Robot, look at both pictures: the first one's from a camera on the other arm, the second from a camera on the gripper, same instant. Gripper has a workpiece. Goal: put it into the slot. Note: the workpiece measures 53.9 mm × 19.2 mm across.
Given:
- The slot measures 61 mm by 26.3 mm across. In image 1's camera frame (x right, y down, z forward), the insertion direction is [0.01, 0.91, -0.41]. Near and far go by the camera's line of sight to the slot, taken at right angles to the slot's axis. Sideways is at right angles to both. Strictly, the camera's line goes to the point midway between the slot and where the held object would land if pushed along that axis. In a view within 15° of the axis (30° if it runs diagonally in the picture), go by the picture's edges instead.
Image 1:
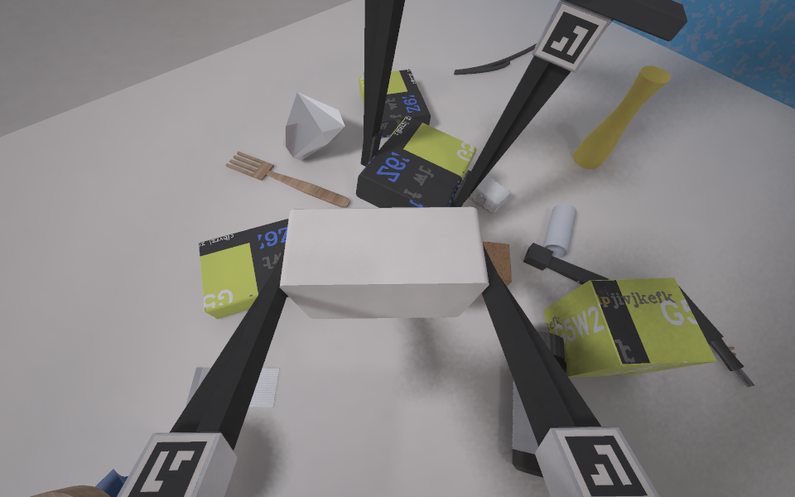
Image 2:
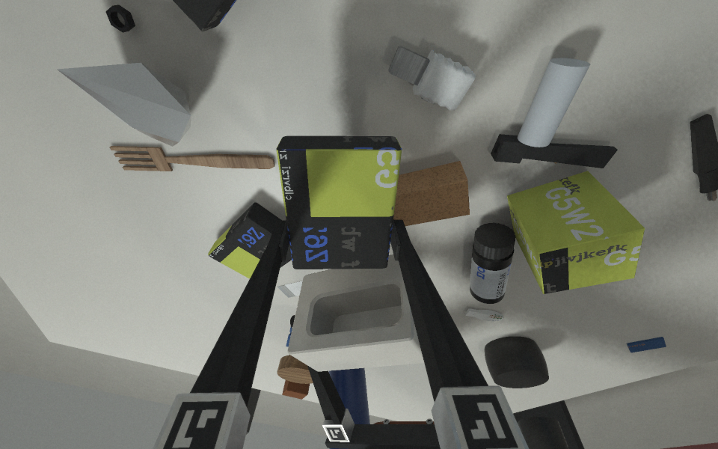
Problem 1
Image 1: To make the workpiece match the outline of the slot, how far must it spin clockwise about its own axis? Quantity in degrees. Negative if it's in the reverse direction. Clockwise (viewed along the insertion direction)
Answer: 9

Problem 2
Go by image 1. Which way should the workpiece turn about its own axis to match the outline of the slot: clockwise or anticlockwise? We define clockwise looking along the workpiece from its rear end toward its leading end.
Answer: Clockwise

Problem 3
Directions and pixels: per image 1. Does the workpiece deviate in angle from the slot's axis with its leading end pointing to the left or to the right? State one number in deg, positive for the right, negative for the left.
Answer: -25

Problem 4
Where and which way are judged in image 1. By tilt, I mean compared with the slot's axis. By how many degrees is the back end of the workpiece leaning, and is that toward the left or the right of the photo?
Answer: 25°, toward the right.

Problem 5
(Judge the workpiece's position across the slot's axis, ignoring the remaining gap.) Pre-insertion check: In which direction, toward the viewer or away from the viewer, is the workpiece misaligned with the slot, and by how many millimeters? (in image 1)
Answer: Away from the viewer, 18 mm

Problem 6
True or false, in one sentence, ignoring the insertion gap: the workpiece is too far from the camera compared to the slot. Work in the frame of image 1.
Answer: True, it is too far from the camera.

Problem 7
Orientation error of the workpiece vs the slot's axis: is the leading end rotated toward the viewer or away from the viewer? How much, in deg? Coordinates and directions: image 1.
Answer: 14 deg toward

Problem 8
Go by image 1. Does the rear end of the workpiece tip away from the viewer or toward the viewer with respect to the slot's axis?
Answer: Away
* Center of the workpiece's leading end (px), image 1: x=397, y=205
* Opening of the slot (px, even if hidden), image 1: x=391, y=232
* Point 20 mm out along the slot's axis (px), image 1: x=390, y=198
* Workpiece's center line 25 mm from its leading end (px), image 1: x=413, y=179
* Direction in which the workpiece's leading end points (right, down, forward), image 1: [-0.43, 0.72, -0.54]
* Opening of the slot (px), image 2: x=352, y=308
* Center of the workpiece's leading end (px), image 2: x=340, y=258
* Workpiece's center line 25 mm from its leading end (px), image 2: x=340, y=223
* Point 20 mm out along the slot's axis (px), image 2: x=336, y=292
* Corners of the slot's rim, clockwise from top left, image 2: x=313, y=297, x=398, y=280, x=401, y=321, x=307, y=335
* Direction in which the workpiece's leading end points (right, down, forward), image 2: [-0.01, 0.81, 0.58]
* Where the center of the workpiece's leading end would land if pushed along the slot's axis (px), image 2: x=359, y=282
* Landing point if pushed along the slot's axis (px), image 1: x=398, y=247

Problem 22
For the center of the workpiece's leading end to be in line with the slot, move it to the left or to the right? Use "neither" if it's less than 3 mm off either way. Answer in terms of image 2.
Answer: Left

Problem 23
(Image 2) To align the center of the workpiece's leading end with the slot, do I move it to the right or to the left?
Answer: Left
